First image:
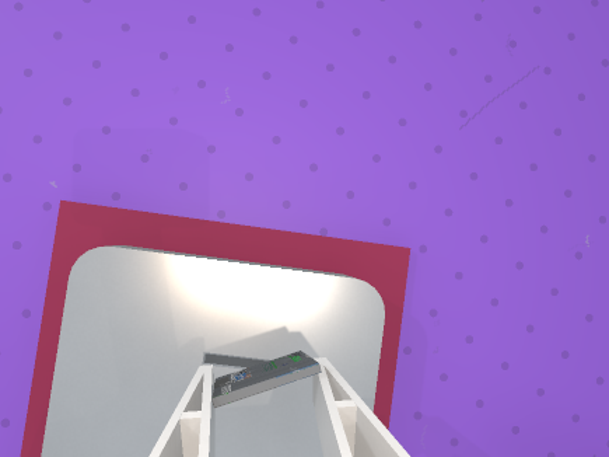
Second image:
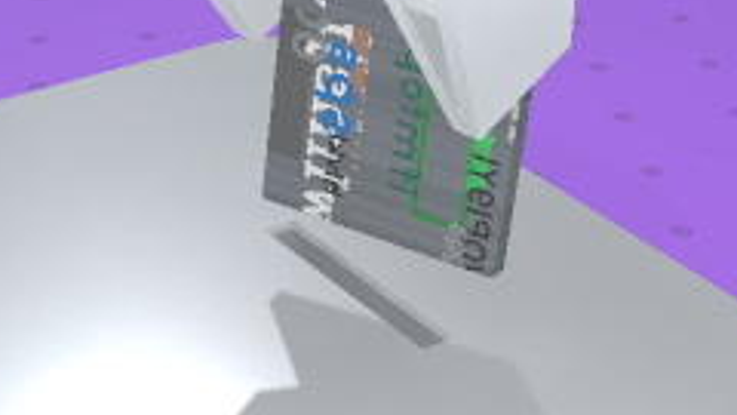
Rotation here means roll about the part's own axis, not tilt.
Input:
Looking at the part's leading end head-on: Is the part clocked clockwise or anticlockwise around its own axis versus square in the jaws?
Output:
clockwise
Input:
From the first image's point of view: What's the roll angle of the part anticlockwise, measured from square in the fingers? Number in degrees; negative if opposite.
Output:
14
